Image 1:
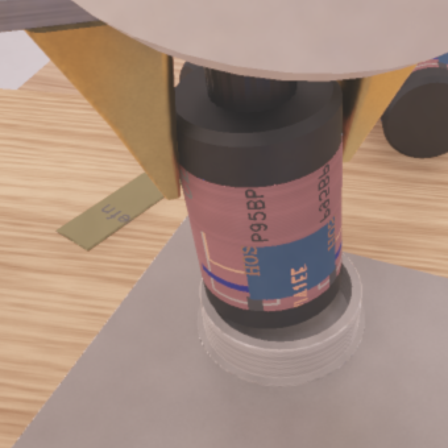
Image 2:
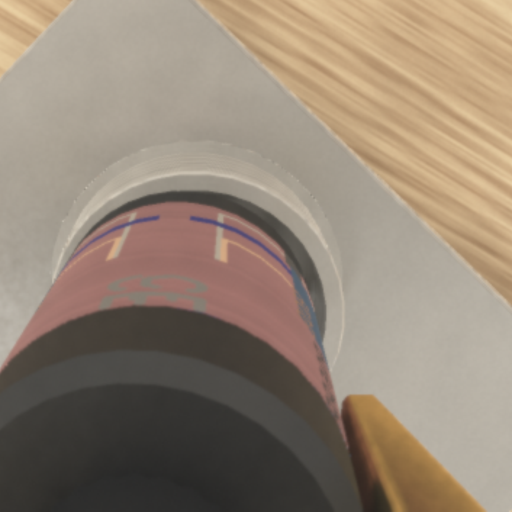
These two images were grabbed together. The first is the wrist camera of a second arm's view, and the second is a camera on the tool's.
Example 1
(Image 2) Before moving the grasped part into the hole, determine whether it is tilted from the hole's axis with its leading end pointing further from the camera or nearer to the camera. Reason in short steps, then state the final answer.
If it were straight, the grasped part would be seen about 24° from end-on
It's seen about 22° from end-on
Its back end leans 24 - 22 = 2° nearer to the camera, so its leading end points further from the camera
Answer: further
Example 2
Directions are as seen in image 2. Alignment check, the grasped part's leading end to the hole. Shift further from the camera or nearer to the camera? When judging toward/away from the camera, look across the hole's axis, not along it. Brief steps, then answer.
Image 2: leading end at (184, 310), hole at (195, 315)
Image 1: leading end at (273, 280), hole at (281, 285)
Let g be the gap along the axis, d the offset away from image 2's camera, and s the offset to the right in image 2
s ≈ -1.8 mm
In image 2 it looks -0.8 mm out along the axis: 0.41 g + 0.91 d + 0.01 s = -0.8
In image 1 it looks 1.4 mm out along the axis: 0.68 g - 0.68 d + 0.27 s = 1.4
Solving: g = 1.3 mm, d = -1.5 mm
Answer: further
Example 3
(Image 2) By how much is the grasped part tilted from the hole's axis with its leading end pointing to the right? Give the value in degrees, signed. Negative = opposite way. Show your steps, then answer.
Leading end at (184, 310)
30 mm back along its center line: (169, 402)
If it were straight, that would be at (181, 412)
The difference has a component of 12.0 px to the left
At about 8.02 px/mm, that's 12.0 / 8.02 = 1.5 mm
Its back end leans asin(1.5 / 30) = 3° that way, so its leading end points to the right
Answer: 3
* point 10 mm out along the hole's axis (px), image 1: (280, 261)
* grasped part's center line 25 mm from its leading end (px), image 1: (266, 215)
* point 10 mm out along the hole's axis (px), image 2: (195, 344)
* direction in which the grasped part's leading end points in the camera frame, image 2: [0.10, -0.10, 0.99]
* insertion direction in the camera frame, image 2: [0.05, -0.14, 0.99]
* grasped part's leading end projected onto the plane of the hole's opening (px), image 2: (184, 307)
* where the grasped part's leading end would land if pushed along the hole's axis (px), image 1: (273, 283)
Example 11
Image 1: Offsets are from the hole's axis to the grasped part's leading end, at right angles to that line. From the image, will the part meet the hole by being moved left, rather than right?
No
